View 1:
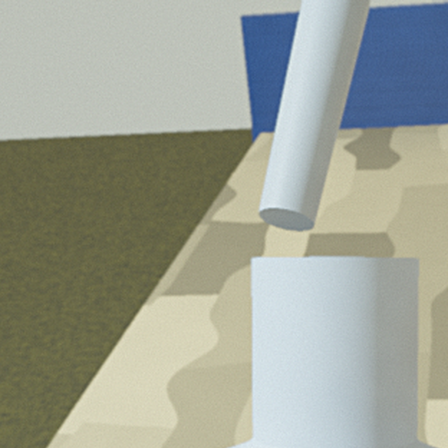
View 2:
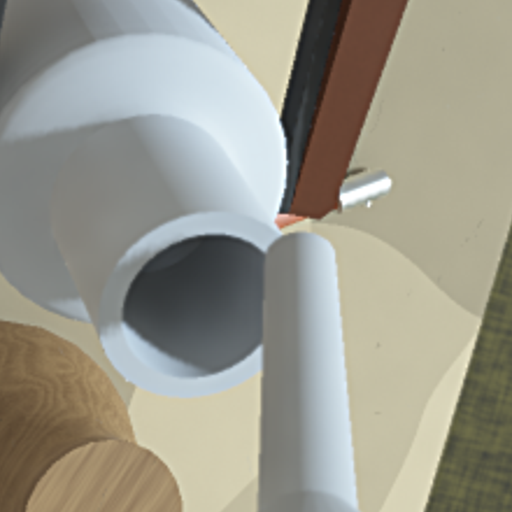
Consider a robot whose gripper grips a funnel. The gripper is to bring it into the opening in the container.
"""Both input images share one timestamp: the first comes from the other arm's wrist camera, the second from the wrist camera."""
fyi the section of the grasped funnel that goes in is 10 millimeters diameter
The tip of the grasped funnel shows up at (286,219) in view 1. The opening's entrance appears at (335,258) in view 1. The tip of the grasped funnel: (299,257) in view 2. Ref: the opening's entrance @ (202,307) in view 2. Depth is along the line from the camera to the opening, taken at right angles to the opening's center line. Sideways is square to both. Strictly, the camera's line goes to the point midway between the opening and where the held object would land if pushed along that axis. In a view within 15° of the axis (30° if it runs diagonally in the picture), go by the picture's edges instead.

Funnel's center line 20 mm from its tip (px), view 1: (315,93)
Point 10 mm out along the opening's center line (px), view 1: (335,191)
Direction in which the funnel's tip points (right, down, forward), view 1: [-0.20, 0.95, -0.23]
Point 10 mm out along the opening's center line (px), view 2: (227,352)
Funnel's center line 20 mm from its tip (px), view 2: (303,388)
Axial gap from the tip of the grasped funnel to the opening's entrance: 5.2 mm
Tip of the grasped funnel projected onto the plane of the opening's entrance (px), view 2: (285,236)
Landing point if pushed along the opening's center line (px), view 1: (286,257)
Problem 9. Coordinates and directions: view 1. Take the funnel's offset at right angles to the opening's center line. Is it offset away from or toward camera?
Toward
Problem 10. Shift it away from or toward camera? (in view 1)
Away
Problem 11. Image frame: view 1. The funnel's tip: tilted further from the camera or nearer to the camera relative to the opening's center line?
Nearer
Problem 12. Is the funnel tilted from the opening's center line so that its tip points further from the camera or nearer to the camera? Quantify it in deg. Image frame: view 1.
Nearer, 19 degrees
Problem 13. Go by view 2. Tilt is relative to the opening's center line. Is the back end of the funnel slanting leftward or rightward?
It slants leftward.
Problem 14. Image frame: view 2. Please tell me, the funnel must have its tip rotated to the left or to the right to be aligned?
To the left.
